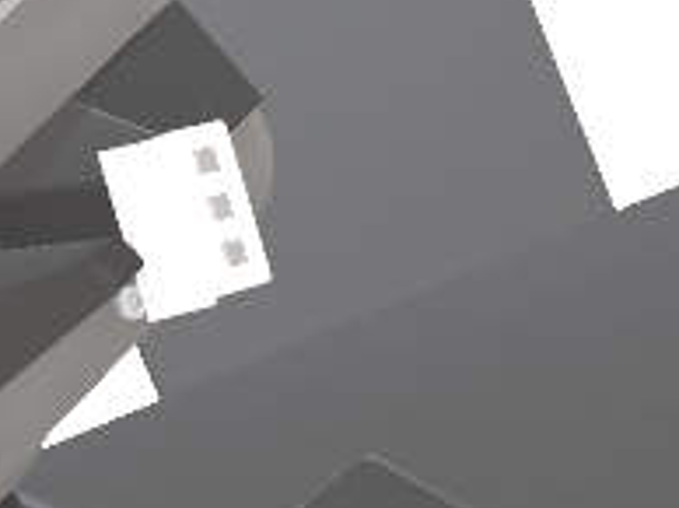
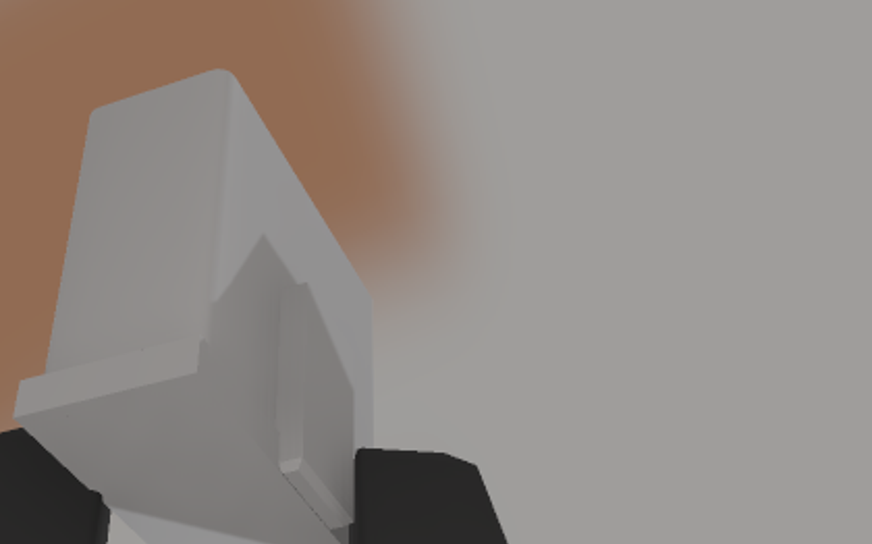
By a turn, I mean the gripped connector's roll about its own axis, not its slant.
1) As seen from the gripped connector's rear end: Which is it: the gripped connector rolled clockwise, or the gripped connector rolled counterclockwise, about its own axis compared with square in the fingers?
counterclockwise
